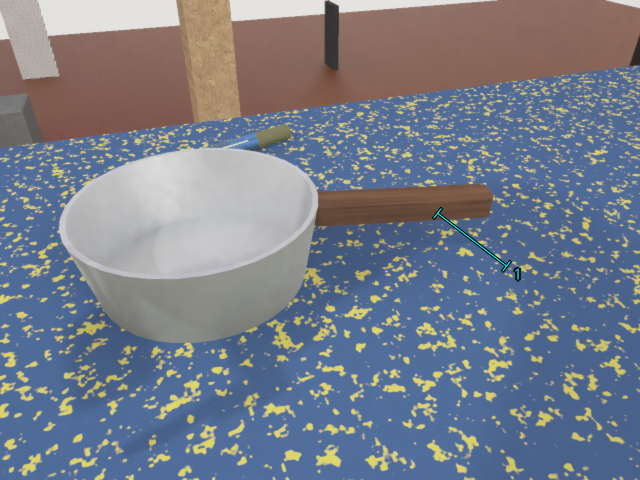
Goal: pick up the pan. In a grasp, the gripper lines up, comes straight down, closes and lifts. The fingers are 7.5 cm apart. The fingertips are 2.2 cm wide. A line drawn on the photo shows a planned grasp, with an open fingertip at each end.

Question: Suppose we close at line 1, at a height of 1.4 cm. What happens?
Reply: It swings in the fingers, since they grip too far from its center of mass.
